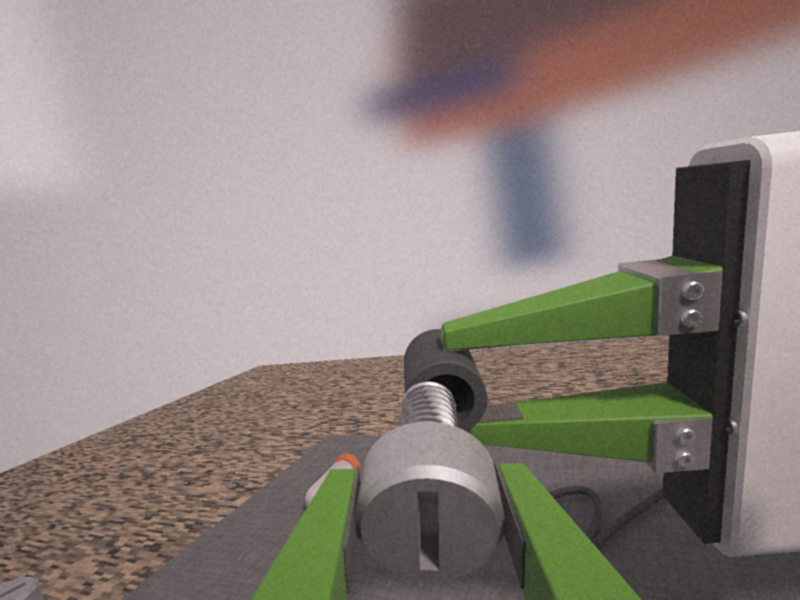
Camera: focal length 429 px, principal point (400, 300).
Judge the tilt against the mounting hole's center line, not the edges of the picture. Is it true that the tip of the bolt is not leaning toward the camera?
No
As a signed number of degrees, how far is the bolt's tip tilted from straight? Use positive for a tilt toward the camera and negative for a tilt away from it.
+6.2°
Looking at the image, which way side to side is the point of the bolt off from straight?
Right
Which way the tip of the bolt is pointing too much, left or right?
It points too much to the right.
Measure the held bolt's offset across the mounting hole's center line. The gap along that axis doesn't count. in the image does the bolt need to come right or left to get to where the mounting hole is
right
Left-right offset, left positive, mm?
5.3 mm
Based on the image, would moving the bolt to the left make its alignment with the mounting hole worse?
Yes
